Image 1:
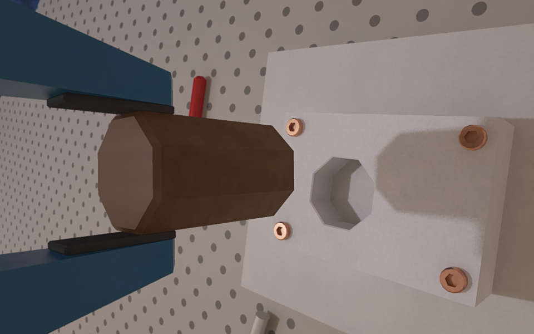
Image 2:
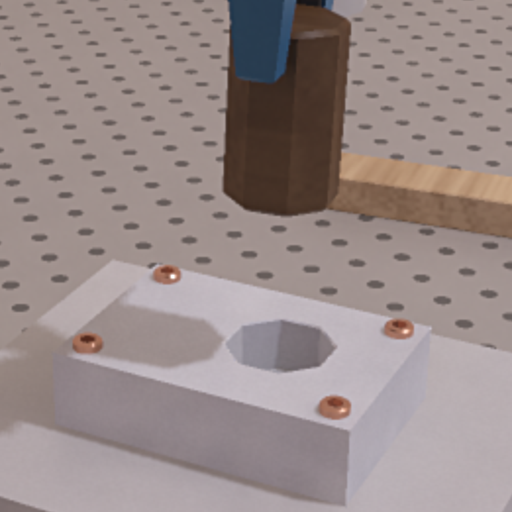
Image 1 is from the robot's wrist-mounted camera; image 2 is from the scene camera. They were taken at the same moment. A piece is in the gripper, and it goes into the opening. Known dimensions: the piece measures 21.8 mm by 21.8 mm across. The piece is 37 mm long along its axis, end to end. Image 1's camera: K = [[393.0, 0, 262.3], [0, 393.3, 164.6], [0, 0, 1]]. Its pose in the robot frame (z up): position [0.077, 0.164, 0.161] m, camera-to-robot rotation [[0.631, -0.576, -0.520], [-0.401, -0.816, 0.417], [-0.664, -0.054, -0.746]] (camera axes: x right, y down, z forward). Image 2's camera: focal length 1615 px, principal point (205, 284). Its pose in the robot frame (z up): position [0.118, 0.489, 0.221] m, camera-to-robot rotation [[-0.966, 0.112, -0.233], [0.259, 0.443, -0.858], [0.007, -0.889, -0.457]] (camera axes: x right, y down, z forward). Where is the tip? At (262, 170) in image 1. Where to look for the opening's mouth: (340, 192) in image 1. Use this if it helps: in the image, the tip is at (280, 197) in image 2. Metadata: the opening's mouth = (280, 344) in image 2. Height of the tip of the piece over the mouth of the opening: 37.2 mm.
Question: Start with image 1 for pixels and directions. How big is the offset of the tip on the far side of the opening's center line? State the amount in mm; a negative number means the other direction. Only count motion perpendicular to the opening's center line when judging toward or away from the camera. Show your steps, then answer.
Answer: Image 1: tip at (262, 170), opening at (340, 192)
Image 2: tip at (280, 197), opening at (280, 344)
Let g be the gap along the axis, d the offset away from image 1's camera, and s the offset downward in image 1
s ≈ -5.4 mm
In image 1 it looks 19.2 mm out along the axis: 0.51 g + 0.86 d + 0.04 s = 19.2
In image 2 it looks 29.8 mm out along the axis: 0.87 g - 0.14 d + 0.47 s = 29.8
Solving: g = 37.2 mm, d = 0.5 mm
Final answer: +0.5
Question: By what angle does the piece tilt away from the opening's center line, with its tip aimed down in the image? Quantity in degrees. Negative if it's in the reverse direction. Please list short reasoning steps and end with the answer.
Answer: Tip at (262, 170)
30 mm back along its center line: (157, 172)
If it were straight, that would be at (159, 164)
The difference has a component of 8.3 px down in the image
At about 5.15 px/mm, that's 8.3 / 5.15 = 1.6 mm
Its rear end leans asin(1.6 / 30) = 3° that way, so its tip points up in the image
Final answer: -3
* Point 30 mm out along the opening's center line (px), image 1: (281, 192)
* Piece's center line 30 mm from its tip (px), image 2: (289, 53)
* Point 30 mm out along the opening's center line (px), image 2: (284, 218)
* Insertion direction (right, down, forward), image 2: [-0.01, 0.89, 0.46]
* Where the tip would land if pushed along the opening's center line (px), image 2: (275, 356)
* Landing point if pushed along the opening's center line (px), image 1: (339, 175)
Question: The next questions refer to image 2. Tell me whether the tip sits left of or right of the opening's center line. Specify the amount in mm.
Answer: Left, 0.9 mm
